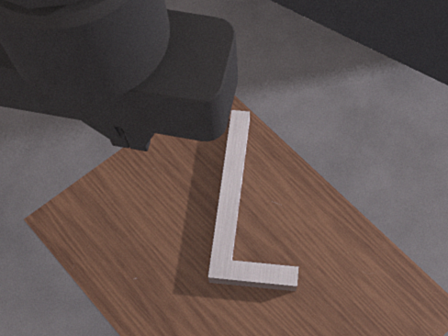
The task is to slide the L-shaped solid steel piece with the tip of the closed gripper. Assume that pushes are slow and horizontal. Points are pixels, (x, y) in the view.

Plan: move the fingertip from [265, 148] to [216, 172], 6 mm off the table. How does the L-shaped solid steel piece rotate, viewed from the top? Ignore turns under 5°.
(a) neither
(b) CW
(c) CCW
c
